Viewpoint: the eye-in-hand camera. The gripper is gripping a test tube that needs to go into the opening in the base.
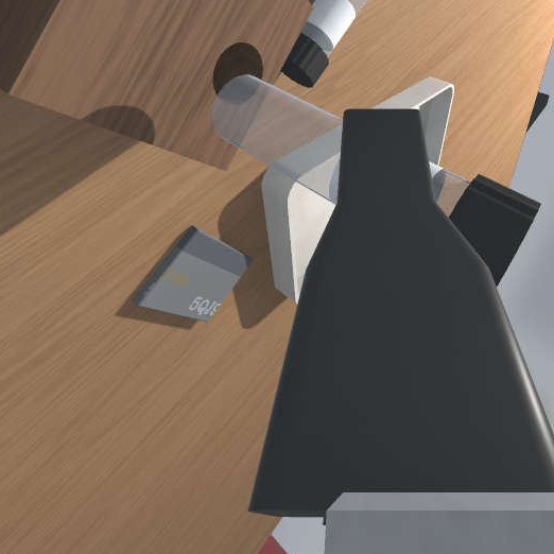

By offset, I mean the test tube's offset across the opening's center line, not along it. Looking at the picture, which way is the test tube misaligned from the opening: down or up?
Down

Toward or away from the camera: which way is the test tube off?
Toward the camera

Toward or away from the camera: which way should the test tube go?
Away from the camera

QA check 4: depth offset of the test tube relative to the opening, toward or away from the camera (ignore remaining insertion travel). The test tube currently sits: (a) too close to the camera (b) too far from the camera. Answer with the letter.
a

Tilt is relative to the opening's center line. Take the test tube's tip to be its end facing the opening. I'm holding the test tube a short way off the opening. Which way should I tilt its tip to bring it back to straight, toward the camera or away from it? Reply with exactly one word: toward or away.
away

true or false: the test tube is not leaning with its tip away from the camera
true

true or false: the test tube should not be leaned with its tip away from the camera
false
